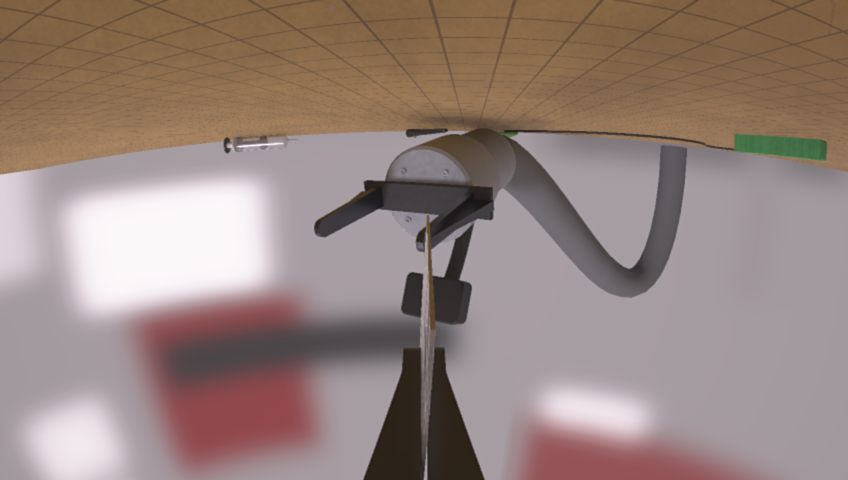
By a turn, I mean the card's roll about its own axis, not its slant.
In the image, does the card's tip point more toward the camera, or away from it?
Away
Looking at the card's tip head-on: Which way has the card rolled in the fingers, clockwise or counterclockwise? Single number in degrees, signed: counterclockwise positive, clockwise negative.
3
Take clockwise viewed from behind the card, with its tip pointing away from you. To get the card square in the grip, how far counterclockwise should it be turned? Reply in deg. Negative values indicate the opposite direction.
3
